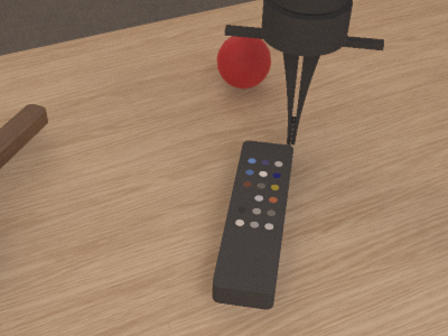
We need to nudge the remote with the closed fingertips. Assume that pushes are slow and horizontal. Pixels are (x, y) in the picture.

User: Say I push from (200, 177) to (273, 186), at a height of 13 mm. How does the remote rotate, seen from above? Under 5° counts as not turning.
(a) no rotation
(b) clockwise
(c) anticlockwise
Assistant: b
